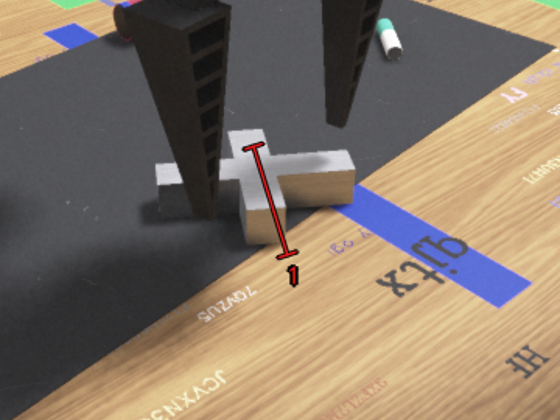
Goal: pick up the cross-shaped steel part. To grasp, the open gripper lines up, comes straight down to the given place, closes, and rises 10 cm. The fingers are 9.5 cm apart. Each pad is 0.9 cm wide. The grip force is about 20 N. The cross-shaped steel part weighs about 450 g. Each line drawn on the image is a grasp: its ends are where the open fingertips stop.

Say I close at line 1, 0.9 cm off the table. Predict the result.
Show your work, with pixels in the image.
Open fingertips: (253, 146) and (287, 254)
Way in: clear.
The fingers overlap it by 1.2 cm from their tips.
Width at the pads: 7.2 cm
Once gripped, the pads press on it head-on.
Weight: about 450 g
Center of mass: (254, 184), 0.7 cm horizontally from the middle of where it's gripped
The pads can hold that.
Answer: It's held firmly, and lifts cleanly.
